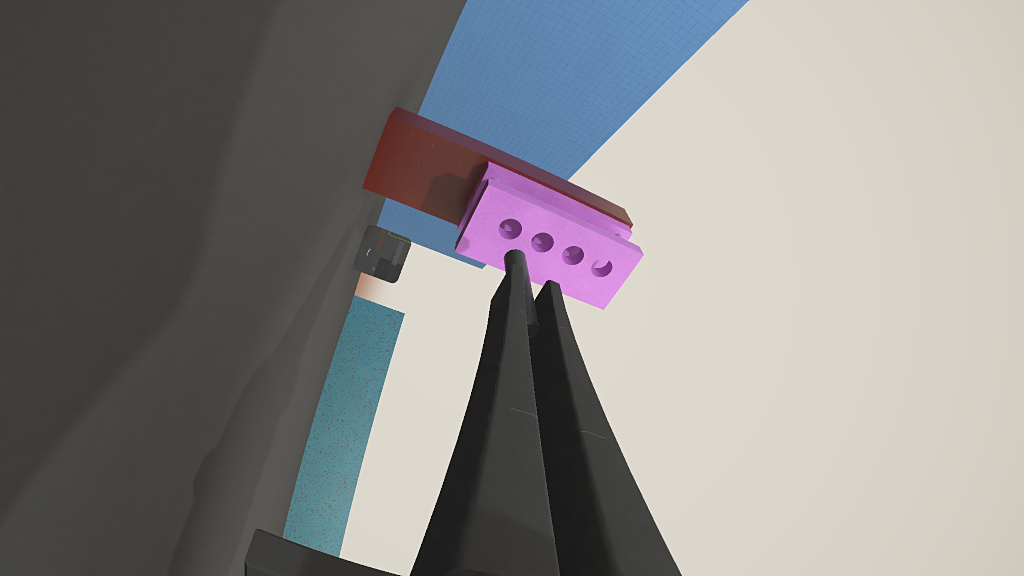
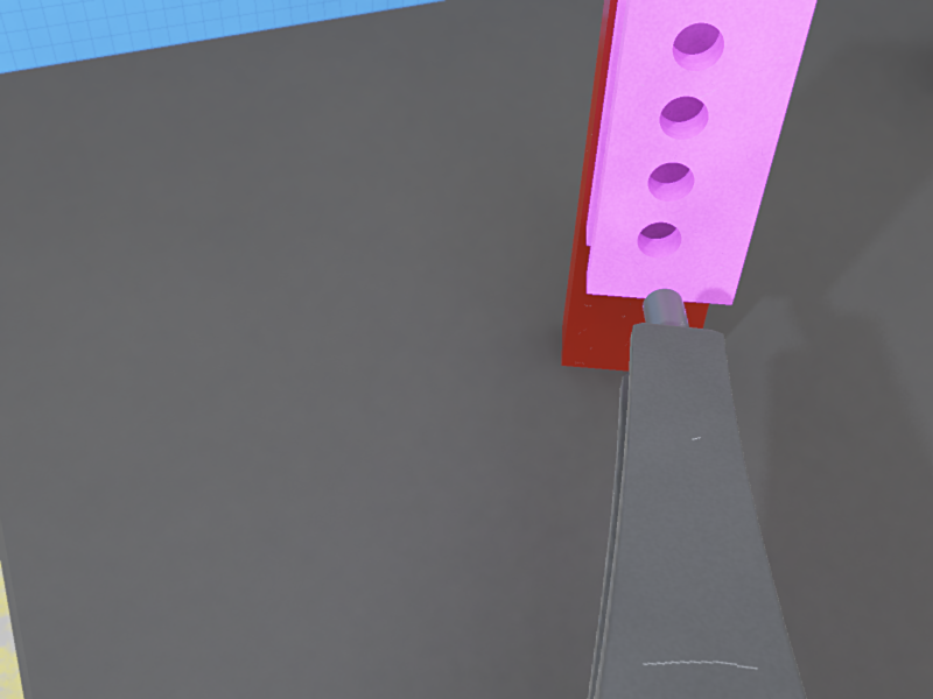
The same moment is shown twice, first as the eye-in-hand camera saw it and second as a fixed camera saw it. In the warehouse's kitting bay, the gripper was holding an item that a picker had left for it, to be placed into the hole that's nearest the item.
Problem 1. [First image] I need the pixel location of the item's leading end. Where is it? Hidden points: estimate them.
(514, 257)
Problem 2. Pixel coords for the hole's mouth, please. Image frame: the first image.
(510, 229)
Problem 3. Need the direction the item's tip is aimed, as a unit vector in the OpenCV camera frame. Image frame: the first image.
[-0.09, -0.63, 0.77]
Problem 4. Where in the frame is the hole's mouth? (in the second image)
(659, 240)
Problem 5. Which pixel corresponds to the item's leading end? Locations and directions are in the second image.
(662, 303)
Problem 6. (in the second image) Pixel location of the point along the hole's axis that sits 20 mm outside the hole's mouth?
(665, 295)
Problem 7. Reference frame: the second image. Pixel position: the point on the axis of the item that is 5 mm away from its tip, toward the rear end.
(665, 317)
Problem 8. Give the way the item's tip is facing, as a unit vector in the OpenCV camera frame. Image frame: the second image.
[0.04, -0.61, 0.79]
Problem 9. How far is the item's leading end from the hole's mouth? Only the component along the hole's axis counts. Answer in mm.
23.1 mm
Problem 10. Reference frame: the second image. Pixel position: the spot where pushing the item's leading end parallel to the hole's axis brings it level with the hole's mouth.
(655, 238)
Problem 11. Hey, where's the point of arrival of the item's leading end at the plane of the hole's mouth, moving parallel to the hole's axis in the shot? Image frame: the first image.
(511, 227)
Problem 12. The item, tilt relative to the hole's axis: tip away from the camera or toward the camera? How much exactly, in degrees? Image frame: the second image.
4° away
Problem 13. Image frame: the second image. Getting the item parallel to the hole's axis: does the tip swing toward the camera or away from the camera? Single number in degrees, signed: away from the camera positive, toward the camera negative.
-4
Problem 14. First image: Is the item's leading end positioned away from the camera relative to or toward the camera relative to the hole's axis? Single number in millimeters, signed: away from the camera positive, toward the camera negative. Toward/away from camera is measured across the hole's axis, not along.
-0.5
